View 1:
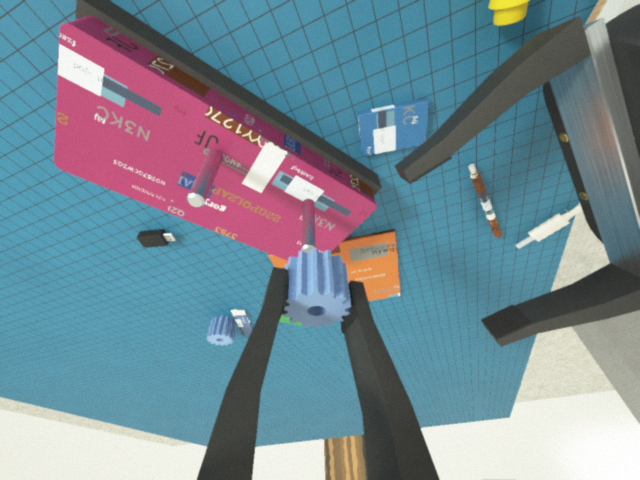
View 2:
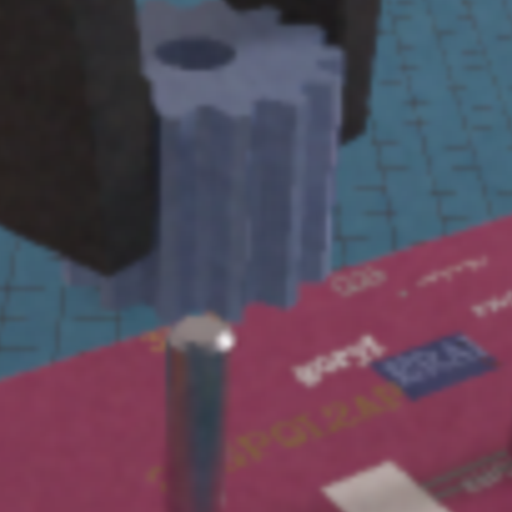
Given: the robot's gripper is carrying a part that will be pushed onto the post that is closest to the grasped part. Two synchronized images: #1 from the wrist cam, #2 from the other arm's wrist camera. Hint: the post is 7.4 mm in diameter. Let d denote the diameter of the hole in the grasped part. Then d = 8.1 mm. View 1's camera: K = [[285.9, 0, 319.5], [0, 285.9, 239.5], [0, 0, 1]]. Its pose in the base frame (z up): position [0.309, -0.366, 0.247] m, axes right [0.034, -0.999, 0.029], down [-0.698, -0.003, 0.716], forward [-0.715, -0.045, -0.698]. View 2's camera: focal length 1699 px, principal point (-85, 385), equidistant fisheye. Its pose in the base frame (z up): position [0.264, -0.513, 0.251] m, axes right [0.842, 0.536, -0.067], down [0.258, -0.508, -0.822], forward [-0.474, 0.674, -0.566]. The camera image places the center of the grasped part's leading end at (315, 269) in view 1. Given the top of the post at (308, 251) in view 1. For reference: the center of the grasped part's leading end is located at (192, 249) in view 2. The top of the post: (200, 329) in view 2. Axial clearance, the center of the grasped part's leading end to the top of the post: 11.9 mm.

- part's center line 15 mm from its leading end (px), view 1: (316, 295)
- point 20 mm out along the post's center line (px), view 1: (308, 283)
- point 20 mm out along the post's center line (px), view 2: (204, 168)
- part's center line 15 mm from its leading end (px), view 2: (194, 122)
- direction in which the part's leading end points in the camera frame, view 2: [0.07, 0.82, 0.57]
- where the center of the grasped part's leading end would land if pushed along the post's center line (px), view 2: (189, 344)
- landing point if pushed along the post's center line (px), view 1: (315, 250)
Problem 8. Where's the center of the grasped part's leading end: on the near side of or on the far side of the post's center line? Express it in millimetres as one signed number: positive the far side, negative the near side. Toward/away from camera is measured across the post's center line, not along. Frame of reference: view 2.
-3.1
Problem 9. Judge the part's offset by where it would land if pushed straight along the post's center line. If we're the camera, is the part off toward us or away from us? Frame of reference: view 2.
toward us
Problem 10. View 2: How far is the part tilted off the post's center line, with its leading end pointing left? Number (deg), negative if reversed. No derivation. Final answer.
0
